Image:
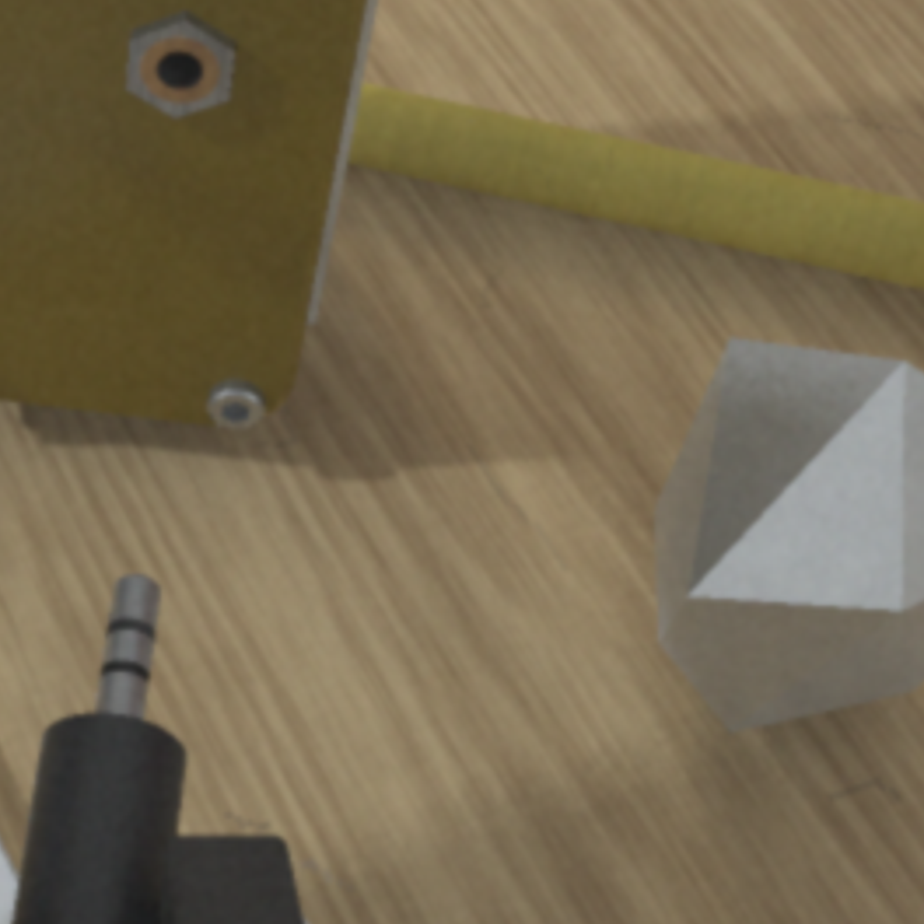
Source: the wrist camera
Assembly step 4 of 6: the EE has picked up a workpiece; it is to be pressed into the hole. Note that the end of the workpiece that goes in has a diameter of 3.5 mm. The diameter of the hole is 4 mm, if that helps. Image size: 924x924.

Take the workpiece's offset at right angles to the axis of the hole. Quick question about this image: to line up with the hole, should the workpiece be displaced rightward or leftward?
It should be displaced leftward.

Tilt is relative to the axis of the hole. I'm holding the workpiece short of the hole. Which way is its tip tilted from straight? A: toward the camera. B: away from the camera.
A

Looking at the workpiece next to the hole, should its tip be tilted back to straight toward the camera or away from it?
Its tip should be tilted back away from the camera.

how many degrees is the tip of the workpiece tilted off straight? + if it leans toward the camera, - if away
+3°

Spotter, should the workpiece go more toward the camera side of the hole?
Yes

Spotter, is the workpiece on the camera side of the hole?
No
